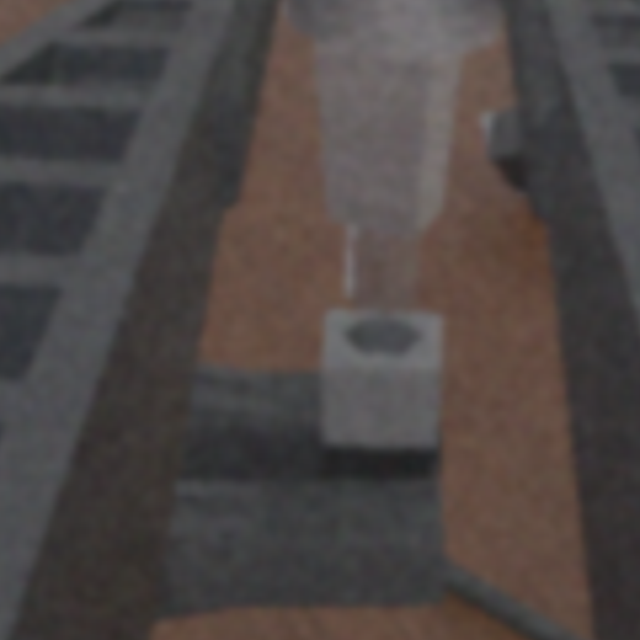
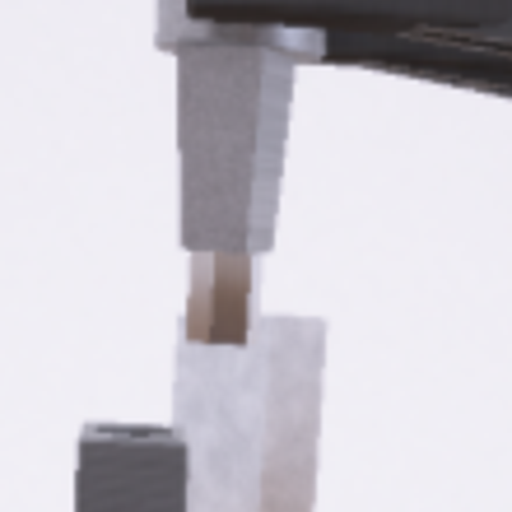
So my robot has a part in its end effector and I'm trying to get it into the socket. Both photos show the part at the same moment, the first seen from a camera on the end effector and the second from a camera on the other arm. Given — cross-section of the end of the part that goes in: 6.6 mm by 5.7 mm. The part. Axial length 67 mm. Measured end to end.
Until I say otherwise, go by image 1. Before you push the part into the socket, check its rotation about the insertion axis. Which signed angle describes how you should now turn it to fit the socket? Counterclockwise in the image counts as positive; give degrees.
+21°
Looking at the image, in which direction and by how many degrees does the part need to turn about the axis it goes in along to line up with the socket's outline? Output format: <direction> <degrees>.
counterclockwise 21
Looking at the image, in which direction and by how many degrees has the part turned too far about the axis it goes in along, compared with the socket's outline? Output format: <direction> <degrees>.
clockwise 21
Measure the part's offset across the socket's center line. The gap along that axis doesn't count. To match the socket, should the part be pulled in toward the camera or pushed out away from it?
Pushed out
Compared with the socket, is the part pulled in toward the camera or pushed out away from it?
Pulled in
